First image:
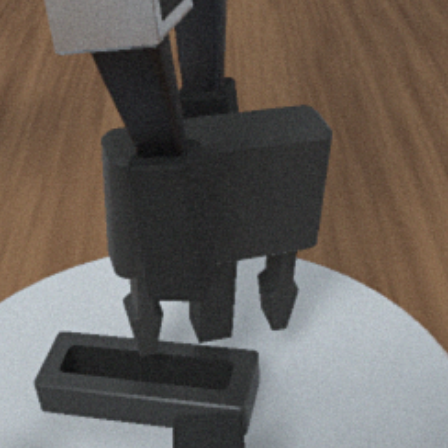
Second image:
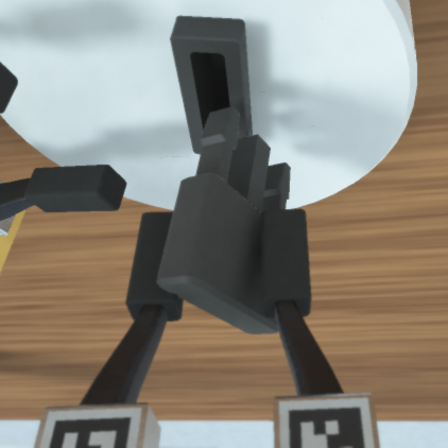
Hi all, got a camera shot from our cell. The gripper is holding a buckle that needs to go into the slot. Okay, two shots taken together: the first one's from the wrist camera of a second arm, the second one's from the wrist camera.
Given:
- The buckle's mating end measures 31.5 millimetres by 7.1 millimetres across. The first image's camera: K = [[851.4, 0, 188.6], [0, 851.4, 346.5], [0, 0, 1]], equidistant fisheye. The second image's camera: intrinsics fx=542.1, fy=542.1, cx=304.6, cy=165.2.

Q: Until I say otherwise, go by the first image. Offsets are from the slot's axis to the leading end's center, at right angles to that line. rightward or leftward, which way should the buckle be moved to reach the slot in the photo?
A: leftward
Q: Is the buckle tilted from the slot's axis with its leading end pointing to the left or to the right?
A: Left
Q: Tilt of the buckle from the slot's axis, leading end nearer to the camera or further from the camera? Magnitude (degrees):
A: Further, 4 degrees
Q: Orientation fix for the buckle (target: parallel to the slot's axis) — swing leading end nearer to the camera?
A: Yes
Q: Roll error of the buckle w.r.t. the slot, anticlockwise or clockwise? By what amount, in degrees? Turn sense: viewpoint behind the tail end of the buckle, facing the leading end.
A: Anticlockwise, 28 degrees
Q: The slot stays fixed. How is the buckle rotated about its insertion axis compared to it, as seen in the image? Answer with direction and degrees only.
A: counterclockwise 28 degrees
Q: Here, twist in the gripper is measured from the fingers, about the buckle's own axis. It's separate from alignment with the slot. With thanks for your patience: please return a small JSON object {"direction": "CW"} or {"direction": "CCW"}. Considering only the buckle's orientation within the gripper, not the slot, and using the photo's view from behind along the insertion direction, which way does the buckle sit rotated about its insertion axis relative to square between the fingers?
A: {"direction": "CCW"}
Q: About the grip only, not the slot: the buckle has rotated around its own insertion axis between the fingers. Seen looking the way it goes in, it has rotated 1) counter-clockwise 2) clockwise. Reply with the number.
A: 1
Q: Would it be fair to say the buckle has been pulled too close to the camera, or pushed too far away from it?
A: pushed
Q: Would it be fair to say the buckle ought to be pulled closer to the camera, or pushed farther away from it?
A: pulled
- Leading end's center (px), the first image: (210, 328)
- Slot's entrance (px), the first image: (145, 366)
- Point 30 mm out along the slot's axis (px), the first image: (124, 232)
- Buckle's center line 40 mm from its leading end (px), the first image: (218, 146)
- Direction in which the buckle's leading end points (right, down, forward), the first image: [-0.01, 0.69, 0.73]
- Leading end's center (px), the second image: (252, 142)
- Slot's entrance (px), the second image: (214, 104)
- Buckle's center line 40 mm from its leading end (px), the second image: (226, 296)
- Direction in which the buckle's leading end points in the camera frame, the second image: [0.09, -0.84, 0.53]
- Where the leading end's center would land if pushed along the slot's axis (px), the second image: (253, 134)
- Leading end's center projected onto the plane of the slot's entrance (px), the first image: (210, 338)
